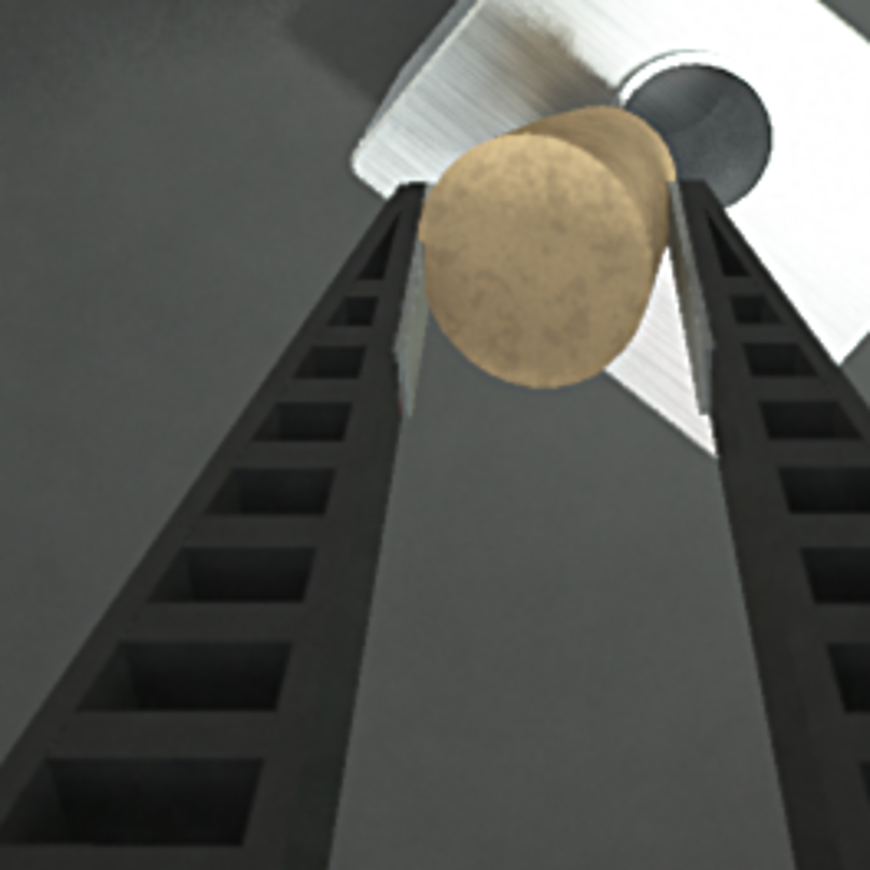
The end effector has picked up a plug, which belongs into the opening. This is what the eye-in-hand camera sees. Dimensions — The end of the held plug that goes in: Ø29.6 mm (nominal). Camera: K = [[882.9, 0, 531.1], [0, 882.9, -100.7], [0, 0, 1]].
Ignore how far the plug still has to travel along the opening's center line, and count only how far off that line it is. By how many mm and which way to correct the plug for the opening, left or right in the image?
18.2 mm right

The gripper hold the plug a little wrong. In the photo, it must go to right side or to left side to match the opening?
Right side

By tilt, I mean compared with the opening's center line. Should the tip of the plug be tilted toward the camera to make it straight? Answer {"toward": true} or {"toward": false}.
{"toward": true}

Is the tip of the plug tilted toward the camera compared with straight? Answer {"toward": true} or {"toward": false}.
{"toward": false}

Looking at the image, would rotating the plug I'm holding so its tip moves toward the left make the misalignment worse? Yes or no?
No

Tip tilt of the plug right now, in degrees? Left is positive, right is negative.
-12°
